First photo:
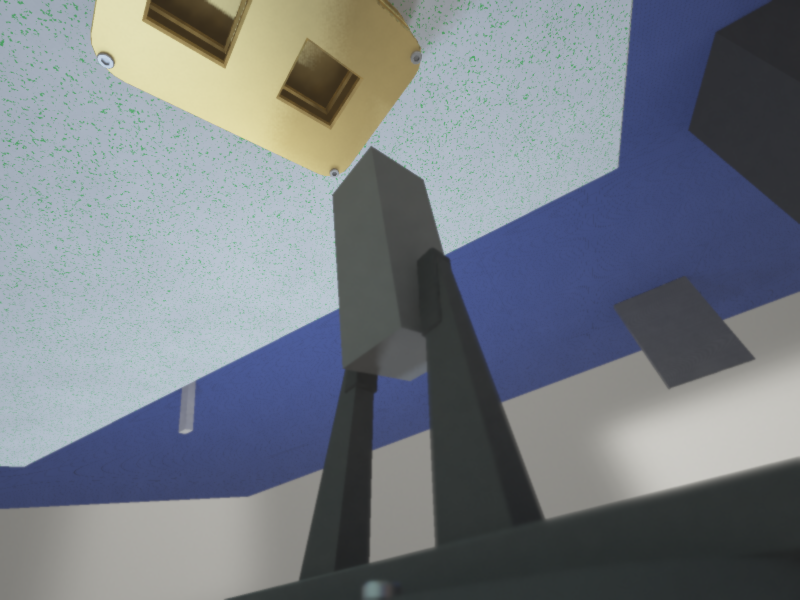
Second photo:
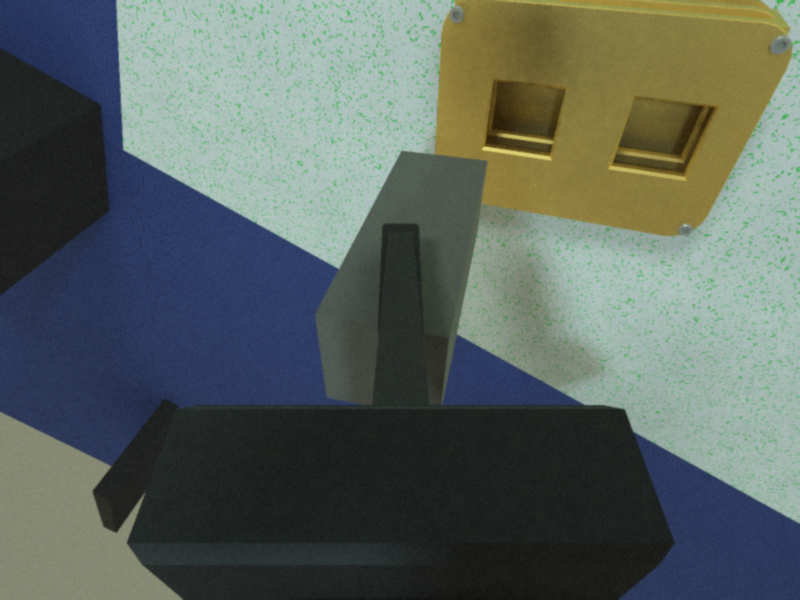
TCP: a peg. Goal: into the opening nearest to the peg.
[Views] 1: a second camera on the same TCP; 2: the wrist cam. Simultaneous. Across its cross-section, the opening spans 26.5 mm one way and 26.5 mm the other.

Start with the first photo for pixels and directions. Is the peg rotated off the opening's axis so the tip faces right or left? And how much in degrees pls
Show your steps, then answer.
Tip at (377, 187)
50 mm back along its center line: (395, 290)
If it were straight, that would be at (411, 288)
The difference has a component of 15.9 px left
At about 3.15 px/mm, that's 15.9 / 3.15 = 5.0 mm
Its back end leans asin(5.0 / 50) = 6° that way, so its tip points right
So: right, 6 deg
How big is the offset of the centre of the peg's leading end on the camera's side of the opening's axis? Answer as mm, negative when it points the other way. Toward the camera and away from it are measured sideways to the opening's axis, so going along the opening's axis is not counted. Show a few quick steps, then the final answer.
The first photo: tip at (377, 187), opening at (320, 88)
The second photo: tip at (440, 194), opening at (522, 120)
Let g be the gap along the axis, d the offset away from the first photo's camera, and s the offset to the right in the first photo
s ≈ 11.6 mm
In the first photo it looks 36.3 mm out along the axis: 0.44 g + 0.9 d - 0.06 s = 36.3
In the second photo it looks 26.5 mm out along the axis: 0.41 g - 0.51 d + 0.75 s = 26.5
Solving: g = 58.8 mm, d = 12.4 mm
So: -12.4
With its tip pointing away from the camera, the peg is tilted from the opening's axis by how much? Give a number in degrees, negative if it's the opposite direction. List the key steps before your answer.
Tip at (377, 187)
50 mm back along its center line: (395, 290)
If it were straight, that would be at (411, 288)
The difference has a component of 2.0 px towards the camera
At about 1.73 px/mm, that's 2.0 / 1.73 = 1.2 mm
Its back end leans asin(1.2 / 50) = 1° that way, so its tip points away from the camera
So: 1
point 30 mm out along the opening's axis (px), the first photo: (329, 125)
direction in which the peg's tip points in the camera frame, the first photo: [-0.14, -0.82, 0.55]
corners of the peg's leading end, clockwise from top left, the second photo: (401, 150), (487, 160), (476, 234), (400, 223)
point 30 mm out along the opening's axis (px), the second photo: (510, 158)
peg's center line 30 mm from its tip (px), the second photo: (422, 248)
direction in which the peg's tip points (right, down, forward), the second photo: [0.22, -0.65, 0.73]
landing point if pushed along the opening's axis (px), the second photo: (478, 115)
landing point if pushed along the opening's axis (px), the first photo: (352, 108)
